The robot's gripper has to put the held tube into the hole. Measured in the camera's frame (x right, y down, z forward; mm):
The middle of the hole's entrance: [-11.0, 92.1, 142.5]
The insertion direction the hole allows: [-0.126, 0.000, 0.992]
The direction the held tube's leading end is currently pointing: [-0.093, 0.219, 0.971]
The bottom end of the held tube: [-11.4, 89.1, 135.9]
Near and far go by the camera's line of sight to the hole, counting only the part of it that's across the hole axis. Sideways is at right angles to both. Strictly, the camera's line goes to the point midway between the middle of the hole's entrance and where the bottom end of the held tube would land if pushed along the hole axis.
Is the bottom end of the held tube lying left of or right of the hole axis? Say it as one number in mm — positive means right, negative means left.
-1

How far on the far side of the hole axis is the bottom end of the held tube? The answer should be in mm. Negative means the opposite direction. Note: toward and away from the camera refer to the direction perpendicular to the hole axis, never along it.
-3

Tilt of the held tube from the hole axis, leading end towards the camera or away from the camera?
Away

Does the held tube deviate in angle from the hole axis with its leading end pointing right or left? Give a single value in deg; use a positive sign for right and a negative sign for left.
1
